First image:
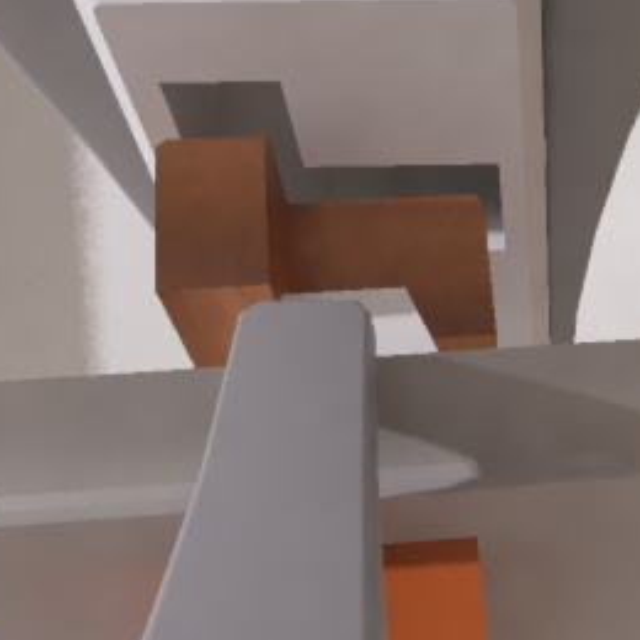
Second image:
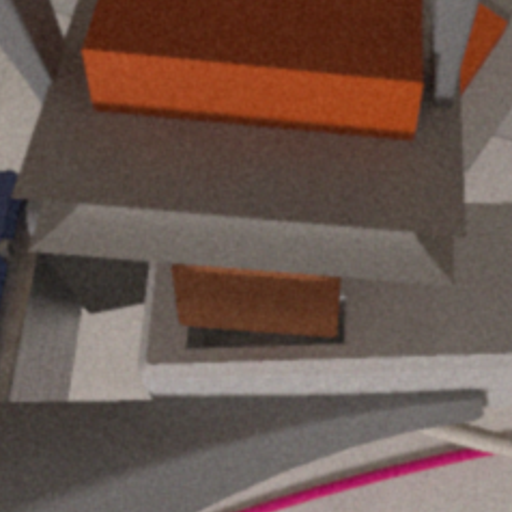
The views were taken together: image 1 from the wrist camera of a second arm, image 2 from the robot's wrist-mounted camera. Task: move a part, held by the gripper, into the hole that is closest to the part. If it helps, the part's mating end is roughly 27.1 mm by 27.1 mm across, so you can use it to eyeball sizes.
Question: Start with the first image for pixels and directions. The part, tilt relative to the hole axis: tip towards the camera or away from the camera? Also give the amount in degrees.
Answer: towards, 6°
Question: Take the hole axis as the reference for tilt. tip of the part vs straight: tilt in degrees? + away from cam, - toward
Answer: -6°
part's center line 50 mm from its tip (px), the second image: (262, 31)
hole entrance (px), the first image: (356, 211)
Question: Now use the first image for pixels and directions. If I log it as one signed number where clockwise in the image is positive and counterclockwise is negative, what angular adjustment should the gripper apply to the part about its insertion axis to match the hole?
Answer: -3°
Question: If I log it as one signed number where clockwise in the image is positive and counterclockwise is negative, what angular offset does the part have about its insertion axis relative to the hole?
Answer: 3°
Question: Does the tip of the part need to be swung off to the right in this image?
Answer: Yes.
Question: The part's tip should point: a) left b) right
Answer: b
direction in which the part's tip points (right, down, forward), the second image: [-0.11, 0.54, 0.83]
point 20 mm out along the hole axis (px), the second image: (252, 209)
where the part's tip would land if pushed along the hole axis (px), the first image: (345, 209)
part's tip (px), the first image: (343, 233)
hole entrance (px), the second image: (268, 281)
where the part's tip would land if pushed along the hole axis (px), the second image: (267, 285)
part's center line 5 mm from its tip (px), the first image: (346, 277)
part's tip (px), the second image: (265, 275)
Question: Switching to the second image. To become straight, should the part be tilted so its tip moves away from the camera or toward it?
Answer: It should be tilted so its tip moves away from the camera.
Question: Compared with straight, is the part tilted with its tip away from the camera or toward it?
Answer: It's tilted with its tip toward the camera.
